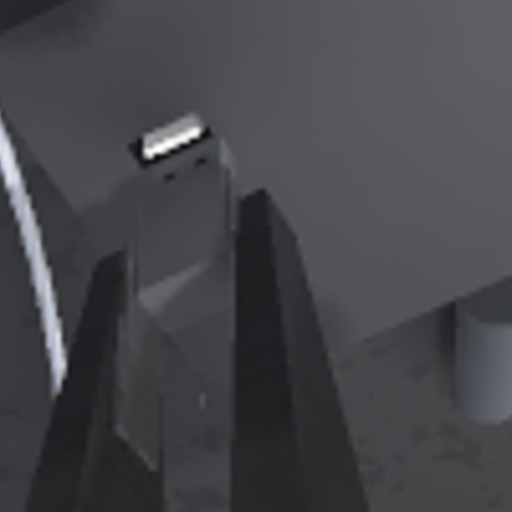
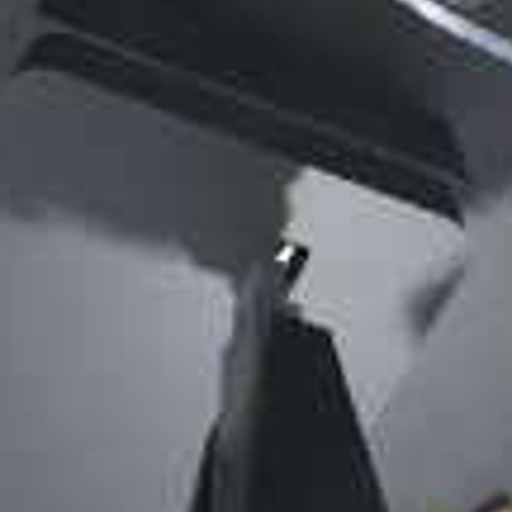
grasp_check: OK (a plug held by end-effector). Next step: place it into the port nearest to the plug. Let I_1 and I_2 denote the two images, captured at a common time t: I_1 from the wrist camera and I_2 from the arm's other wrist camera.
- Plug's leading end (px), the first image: (191, 160)
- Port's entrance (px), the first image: (169, 141)
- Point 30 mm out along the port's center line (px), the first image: (166, 264)
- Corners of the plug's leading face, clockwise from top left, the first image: (150, 166), (219, 133), (233, 155), (164, 188)
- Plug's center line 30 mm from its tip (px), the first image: (198, 276)
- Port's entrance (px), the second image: (282, 274)
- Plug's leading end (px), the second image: (258, 284)
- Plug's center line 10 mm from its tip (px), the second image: (260, 322)
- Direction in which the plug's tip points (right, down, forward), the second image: [-0.04, -0.46, 0.89]
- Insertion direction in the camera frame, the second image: [-0.01, -0.40, 0.92]
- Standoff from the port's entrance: 0.24 cm
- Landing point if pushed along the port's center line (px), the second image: (258, 276)
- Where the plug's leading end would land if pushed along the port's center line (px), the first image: (191, 152)

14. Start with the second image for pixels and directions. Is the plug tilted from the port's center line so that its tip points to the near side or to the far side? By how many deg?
Near side, 4 deg

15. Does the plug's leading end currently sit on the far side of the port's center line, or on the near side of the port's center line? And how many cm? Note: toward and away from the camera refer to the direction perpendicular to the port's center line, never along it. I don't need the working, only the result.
Far side, 0.04 cm

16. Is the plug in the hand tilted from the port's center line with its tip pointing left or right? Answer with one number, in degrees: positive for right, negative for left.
-1

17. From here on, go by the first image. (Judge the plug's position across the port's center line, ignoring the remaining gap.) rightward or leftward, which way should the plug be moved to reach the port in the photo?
leftward

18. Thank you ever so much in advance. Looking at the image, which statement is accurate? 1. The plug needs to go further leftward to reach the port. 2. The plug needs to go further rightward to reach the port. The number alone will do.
1
